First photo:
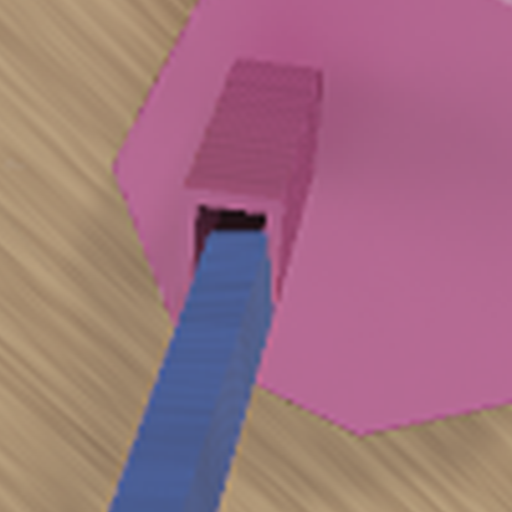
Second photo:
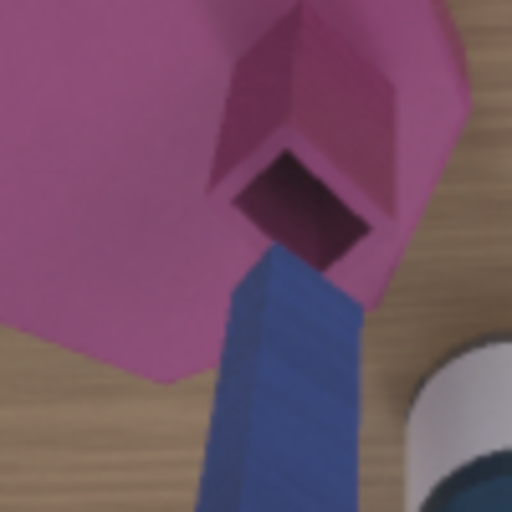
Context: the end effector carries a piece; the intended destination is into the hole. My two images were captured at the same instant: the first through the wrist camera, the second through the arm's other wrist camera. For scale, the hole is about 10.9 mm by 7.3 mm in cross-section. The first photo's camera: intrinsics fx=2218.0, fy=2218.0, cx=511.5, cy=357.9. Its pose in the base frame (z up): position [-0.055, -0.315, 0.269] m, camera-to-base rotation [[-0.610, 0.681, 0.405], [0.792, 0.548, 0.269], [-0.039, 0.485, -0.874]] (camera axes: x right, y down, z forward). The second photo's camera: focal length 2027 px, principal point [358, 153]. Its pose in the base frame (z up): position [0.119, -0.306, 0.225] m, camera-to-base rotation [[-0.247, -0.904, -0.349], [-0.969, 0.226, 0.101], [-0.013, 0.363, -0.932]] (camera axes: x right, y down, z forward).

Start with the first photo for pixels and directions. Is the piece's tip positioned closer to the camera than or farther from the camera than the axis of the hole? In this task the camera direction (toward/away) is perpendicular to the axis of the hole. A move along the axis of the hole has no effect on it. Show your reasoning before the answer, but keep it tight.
The first photo: leading end at [242, 274], hole at [228, 255]
The second photo: leading end at [297, 296], hole at [301, 215]
Let g be the gap along the axis, d the offset away from the first photo's camera, and s the offset to the right in the first photo
s ≈ 2.0 mm
In the first photo it looks 1.4 mm out along the axis: 0.47 g + 0.88 d - 0.01 s = 1.4
In the second photo it looks 7.0 mm out along the axis: 0.39 g - 0.72 d + 0.57 s = 7.0
Solving: g = 9.1 mm, d = -3.2 mm
So: Closer

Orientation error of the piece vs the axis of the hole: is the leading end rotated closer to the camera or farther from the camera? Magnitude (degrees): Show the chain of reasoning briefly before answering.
Leading end at [242, 274]
30 mm back along its center line: [193, 424]
If it were straight, that would be at [194, 423]
The difference has a component of 0.6 px farther from the camera
At about 9.33 px/mm, that's 0.6 / 9.33 = 0.1 mm
Its rear end leans asin(0.1 / 30) = 0° that way
So: 0 deg
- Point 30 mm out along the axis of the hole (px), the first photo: [180, 395]
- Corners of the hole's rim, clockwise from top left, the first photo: [196, 204], [266, 213], [258, 304], [190, 295]
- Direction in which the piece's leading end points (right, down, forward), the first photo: [0.04, -0.49, 0.87]
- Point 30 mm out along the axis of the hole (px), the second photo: [285, 370]
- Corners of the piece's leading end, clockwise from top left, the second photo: [274, 239], [362, 303], [320, 352], [231, 289]
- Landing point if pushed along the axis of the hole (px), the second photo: [301, 253]
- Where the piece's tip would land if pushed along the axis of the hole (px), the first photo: [254, 236]

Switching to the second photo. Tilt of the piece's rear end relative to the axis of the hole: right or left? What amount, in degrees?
0 deg
